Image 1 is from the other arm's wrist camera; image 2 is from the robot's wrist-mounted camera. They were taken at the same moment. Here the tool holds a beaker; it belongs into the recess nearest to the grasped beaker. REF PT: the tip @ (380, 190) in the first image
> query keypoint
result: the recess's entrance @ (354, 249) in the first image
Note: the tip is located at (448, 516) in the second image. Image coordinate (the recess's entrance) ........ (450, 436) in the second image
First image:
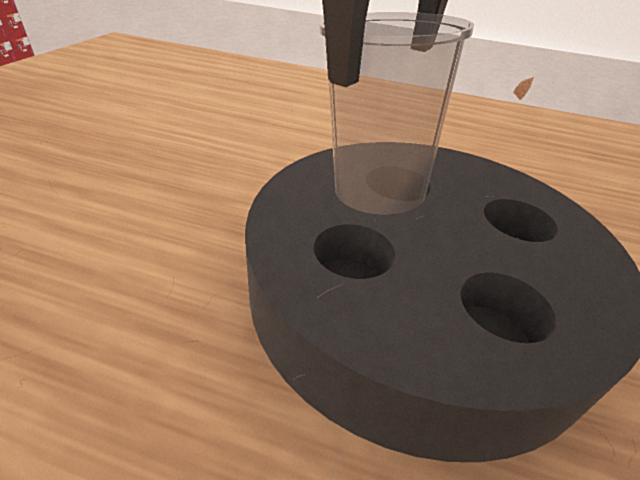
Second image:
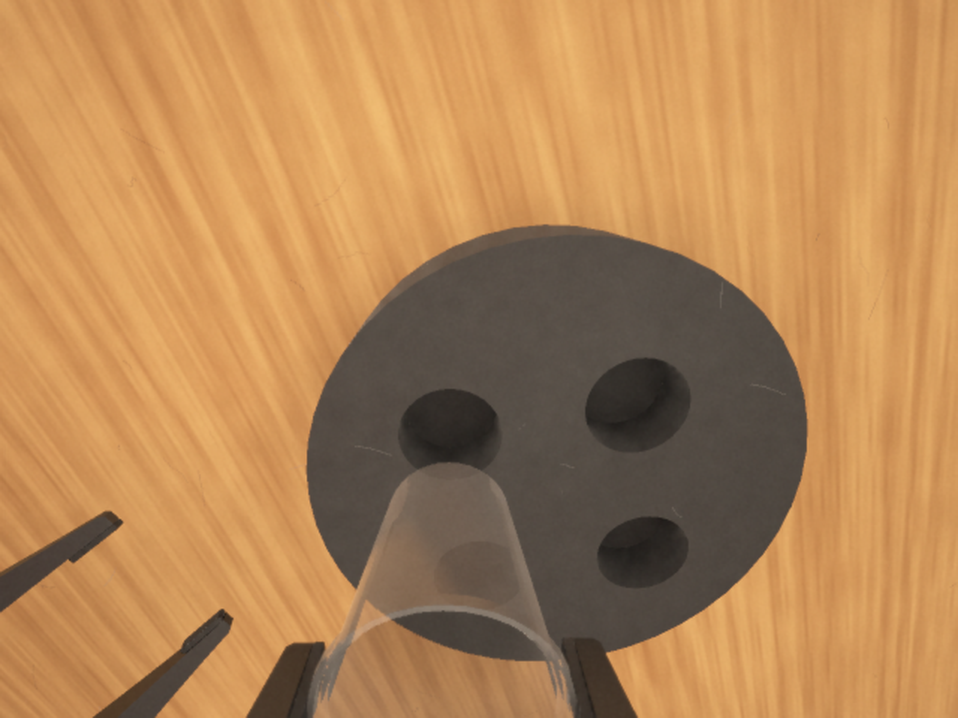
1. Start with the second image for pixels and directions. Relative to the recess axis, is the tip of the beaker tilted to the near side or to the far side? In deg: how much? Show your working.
If it were straight, the beaker would be seen about 40° from end-on
It's seen about 34° from end-on
Its tail end leans 40 - 34 = 6° to the near side, so its tip points to the far side
Answer: Far side, 6°

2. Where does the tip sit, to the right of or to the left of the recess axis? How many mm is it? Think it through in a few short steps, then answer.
Tip at (448, 516), recess at (450, 436)
Gap along the axis ≈ 31.0 mm
Pushed straight in, it lands at (450, 452)
Its miss has a component of 0.6 px right
Scale that way ≈ 3.1 px/mm
Offset = 0.6 / 3.1 = 0.2 mm
Answer: Right, 0.2 mm

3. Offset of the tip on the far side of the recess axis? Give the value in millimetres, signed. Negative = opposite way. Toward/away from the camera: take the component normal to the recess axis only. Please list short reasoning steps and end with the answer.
The second image: tip at (448, 516), recess at (450, 436)
The first image: tip at (380, 190), recess at (354, 249)
Let g be the gap along the axis, d the offset away from the second image's camera, and s the offset to the right in the second image
s ≈ 0.2 mm
In the second image it looks 20.7 mm out along the axis: 0.5 g + 0.86 d = 20.7
In the first image it looks 21.9 mm out along the axis: 0.76 g - 0.3 d + 0.58 s = 21.9
Solving: g = 31.0 mm, d = 6.0 mm
Answer: 6.0
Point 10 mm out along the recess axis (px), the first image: (357, 230)
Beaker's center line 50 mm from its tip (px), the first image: (394, 27)
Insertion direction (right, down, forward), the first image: [-0.07, 0.75, 0.66]
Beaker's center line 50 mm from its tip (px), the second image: (442, 707)
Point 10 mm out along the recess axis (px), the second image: (449, 453)
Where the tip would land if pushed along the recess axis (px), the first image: (366, 255)

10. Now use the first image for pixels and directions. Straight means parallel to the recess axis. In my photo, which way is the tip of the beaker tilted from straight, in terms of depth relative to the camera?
Toward the camera

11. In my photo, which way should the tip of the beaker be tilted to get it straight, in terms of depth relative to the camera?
Away from the camera
